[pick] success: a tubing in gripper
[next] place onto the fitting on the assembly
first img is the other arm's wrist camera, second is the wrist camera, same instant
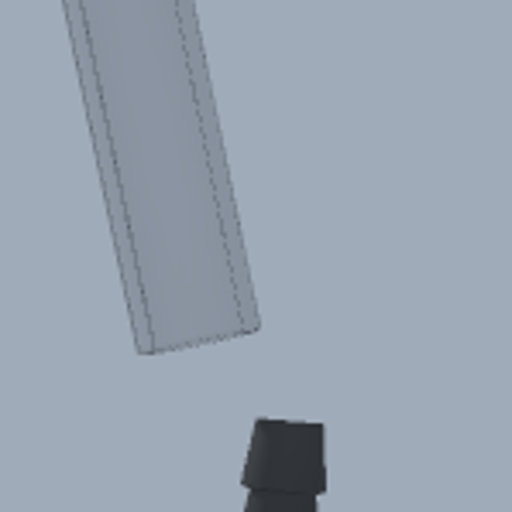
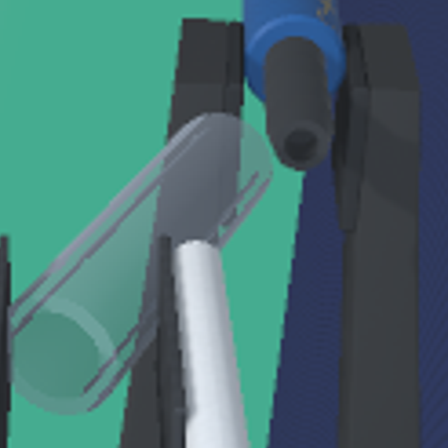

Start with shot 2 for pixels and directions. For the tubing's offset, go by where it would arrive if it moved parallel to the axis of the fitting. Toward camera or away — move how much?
1 mm away from the camera.

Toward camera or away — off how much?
1 mm toward the camera.

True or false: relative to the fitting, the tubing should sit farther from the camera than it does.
True

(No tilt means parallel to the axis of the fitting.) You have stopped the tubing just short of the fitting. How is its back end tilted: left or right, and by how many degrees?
Left, 17°

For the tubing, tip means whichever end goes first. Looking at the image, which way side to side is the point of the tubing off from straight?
Right

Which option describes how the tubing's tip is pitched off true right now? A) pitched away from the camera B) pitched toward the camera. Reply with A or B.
A

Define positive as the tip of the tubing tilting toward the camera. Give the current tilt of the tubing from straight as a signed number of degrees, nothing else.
-3

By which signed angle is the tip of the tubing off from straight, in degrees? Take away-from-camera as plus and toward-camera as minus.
+3°

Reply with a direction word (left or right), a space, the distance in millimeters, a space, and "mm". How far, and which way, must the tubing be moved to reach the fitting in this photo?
right 8 mm

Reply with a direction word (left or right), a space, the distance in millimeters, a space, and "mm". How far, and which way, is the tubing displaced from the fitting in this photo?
left 8 mm

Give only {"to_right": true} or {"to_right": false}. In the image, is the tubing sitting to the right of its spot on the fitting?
{"to_right": false}
